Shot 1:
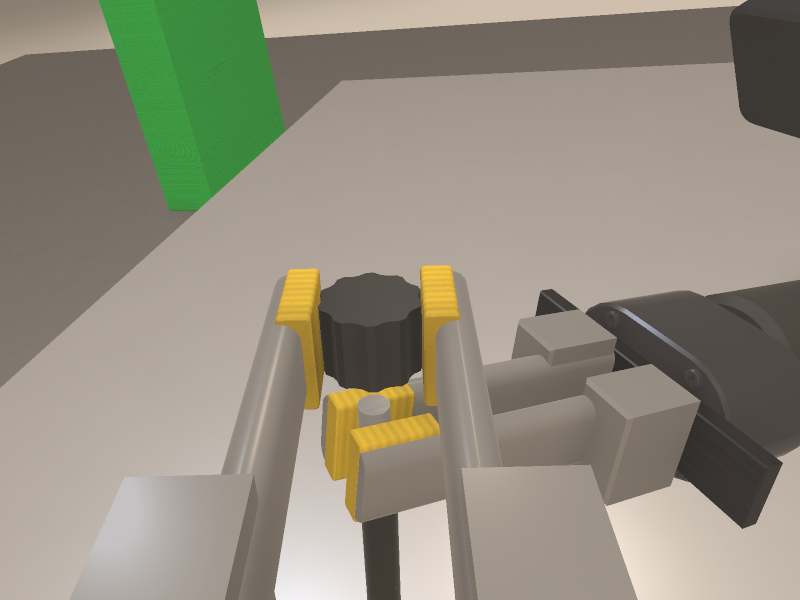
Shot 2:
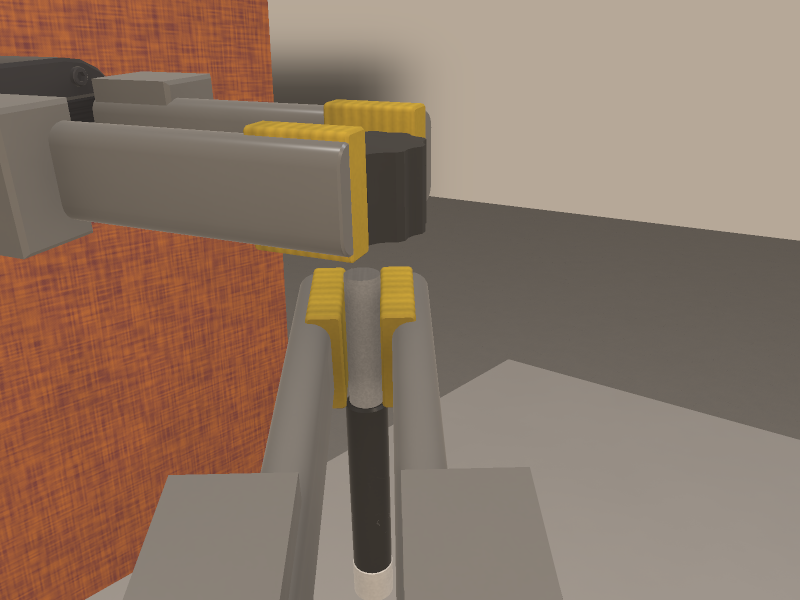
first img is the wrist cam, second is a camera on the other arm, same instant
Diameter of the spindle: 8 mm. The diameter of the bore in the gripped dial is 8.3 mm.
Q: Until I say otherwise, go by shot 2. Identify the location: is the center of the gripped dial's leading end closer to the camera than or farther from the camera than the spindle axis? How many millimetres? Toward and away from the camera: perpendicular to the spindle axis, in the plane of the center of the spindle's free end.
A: 1.4 mm closer
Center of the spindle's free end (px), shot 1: [373, 404]
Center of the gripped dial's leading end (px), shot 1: [373, 361]
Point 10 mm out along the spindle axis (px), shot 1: [372, 371]
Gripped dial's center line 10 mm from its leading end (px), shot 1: [371, 326]
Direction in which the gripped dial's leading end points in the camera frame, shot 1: [0.02, 0.86, 0.51]
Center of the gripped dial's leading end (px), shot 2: [370, 226]
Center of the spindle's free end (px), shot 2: [361, 273]
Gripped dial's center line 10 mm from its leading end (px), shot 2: [368, 179]
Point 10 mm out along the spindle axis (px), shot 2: [360, 230]
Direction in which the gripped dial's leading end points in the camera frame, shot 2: [0.01, 0.92, 0.40]
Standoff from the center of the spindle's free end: 11.2 mm
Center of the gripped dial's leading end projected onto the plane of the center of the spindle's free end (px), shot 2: [372, 275]
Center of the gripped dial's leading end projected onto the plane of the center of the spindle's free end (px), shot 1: [375, 397]
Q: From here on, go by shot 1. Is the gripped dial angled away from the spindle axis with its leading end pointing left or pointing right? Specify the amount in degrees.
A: 0 degrees
